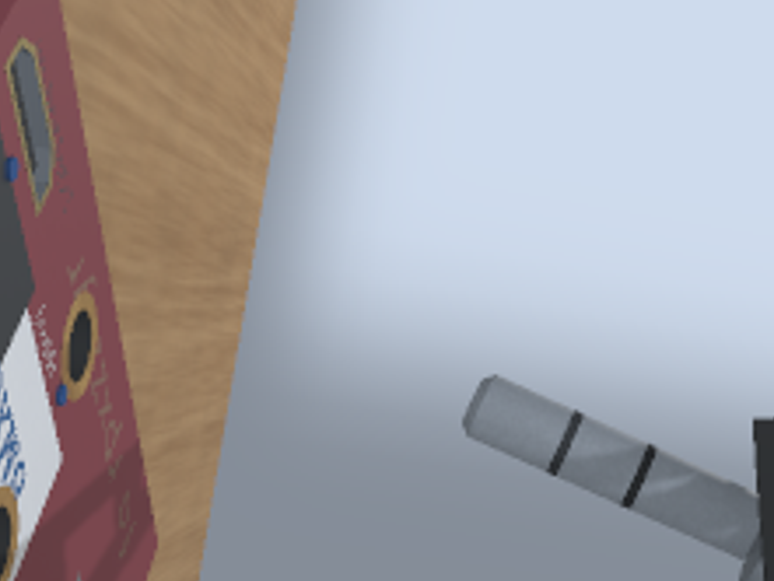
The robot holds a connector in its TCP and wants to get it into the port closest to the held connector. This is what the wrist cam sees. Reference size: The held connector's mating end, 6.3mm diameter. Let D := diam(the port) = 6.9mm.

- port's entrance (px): (79, 346)
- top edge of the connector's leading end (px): (481, 379)
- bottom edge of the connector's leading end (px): (461, 422)
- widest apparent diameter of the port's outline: 74 px
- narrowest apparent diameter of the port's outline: 23 px
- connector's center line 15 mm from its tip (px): (618, 467)
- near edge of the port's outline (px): (68, 344)
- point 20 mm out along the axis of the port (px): (294, 368)
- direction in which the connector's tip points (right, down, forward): [-0.91, -0.42, -0.07]
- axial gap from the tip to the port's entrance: 36.9 mm
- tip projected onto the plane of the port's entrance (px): (70, 360)

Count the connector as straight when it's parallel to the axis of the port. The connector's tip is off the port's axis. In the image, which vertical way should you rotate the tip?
Down

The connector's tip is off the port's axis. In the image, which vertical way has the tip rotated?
Up

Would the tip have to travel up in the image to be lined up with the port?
yes
